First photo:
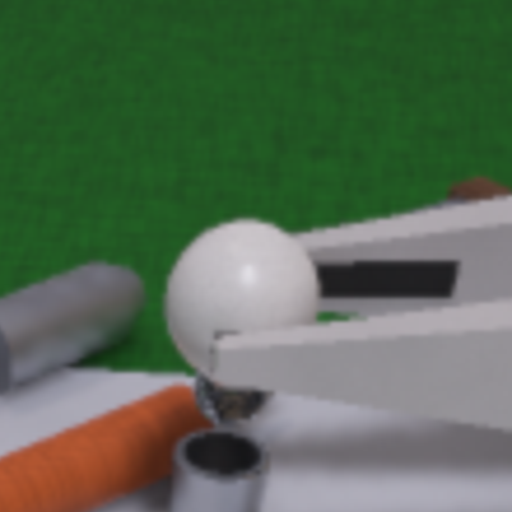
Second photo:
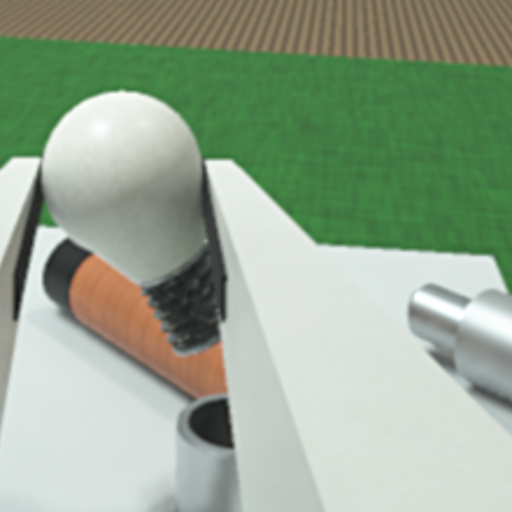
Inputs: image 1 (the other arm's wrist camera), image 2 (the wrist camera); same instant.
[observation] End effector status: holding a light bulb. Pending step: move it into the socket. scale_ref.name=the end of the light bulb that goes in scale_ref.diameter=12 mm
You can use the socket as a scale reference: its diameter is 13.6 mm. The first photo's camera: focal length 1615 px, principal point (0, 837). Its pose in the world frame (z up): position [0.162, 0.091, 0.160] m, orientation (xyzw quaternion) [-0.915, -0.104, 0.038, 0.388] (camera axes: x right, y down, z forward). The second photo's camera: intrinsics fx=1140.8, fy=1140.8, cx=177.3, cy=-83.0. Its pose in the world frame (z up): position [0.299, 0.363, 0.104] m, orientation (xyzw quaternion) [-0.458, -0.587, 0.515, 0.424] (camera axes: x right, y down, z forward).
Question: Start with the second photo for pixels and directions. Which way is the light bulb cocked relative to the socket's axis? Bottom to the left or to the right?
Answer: Right

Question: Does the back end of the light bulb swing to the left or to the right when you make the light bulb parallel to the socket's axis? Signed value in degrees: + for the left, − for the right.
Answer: -30

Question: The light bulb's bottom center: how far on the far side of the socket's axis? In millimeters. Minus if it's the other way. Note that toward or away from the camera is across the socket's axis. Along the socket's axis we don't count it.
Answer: 0.5

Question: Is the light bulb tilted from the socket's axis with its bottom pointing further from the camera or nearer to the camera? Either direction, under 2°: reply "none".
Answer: Nearer

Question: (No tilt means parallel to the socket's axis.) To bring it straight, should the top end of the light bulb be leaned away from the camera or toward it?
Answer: Lean it 3 degrees toward the camera.

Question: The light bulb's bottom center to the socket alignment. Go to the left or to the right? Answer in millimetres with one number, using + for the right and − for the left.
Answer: 3.9
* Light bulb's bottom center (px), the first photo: (229, 395)
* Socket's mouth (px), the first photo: (222, 453)
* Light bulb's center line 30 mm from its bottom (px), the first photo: (244, 286)
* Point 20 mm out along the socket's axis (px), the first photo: (235, 344)
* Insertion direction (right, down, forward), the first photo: [-0.01, 0.72, 0.70]
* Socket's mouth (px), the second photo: (234, 422)
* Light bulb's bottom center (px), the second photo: (210, 332)
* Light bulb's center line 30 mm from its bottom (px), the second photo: (108, 148)
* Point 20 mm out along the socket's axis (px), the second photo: (239, 288)
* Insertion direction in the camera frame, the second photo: [-0.03, 0.99, 0.11]
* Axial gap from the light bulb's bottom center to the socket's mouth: 13.1 mm
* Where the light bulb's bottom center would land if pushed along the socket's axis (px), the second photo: (207, 419)
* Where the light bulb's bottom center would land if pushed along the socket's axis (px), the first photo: (220, 465)
